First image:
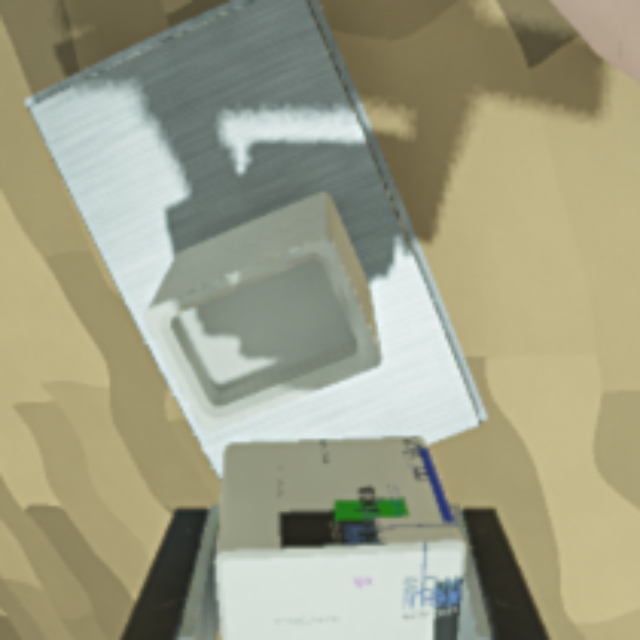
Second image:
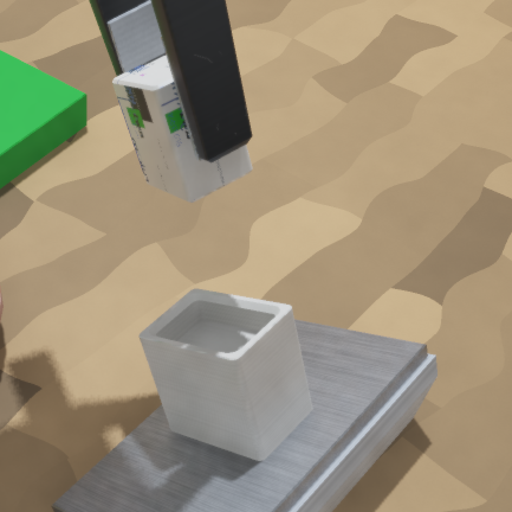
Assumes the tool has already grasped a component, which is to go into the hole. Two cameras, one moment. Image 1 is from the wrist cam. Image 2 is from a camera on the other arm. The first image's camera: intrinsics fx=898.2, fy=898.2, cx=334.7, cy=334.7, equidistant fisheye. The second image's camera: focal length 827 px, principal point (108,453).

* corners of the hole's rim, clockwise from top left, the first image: (164,322), (319,258), (362,356), (212,414)
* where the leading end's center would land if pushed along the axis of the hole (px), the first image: (324,393)

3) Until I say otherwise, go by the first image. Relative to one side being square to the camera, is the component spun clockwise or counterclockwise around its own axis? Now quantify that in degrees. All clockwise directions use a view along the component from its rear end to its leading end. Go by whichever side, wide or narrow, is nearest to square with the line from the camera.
6 degrees clockwise

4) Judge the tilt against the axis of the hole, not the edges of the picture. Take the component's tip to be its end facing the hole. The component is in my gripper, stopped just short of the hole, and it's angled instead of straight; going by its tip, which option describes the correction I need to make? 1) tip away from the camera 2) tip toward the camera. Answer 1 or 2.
2

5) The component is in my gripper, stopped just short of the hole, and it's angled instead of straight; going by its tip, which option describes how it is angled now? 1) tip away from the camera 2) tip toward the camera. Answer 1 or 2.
1
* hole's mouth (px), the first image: (263,339)
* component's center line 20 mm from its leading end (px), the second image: (180,120)
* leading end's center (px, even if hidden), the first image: (325,494)
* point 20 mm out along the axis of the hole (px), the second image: (199,271)
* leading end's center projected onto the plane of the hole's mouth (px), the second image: (227,291)

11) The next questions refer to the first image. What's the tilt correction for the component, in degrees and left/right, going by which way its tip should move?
3° right

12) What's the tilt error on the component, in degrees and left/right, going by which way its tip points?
3° left
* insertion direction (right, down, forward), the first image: [-0.02, -0.37, 0.93]
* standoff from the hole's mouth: 44 mm
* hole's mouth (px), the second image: (212,320)

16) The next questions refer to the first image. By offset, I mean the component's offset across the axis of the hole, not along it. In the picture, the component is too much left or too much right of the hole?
Too much right

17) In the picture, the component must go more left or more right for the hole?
More left

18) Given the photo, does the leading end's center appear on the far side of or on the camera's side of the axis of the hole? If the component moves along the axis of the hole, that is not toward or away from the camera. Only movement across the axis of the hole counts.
far side

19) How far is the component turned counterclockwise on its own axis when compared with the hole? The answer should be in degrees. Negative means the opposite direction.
-23

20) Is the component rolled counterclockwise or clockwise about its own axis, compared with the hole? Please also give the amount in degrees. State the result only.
23 degrees clockwise
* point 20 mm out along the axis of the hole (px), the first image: (258,375)
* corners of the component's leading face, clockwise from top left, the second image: (149,184), (203,156), (251,172), (191,203)
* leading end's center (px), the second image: (198,178)
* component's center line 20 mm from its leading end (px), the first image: (333,554)

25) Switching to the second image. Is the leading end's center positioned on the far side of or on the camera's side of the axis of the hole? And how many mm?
17 mm to the far side

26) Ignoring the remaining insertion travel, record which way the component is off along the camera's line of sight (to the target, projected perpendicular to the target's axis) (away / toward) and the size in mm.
Away, 17 mm
